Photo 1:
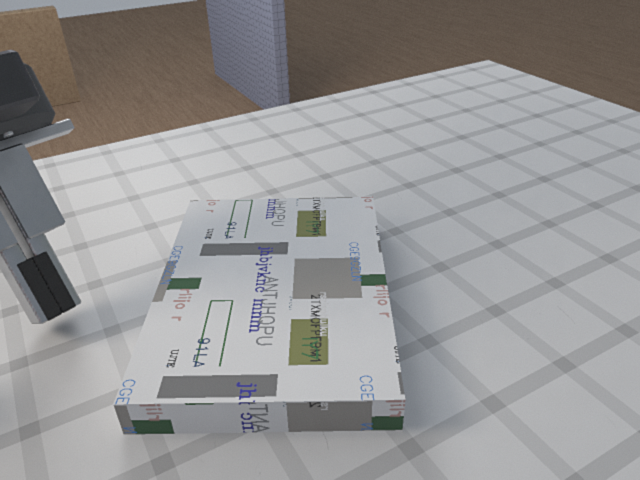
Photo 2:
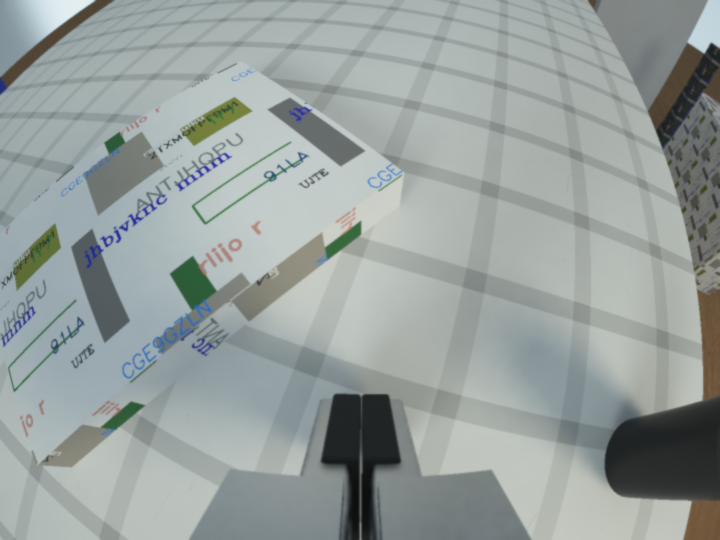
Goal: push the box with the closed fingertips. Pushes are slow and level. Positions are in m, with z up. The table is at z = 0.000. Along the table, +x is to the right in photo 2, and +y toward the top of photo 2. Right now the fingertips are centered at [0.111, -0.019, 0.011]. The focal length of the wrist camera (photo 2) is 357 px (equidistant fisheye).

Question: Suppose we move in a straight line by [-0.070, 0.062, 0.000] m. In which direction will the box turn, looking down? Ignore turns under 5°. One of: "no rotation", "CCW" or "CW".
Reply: no rotation
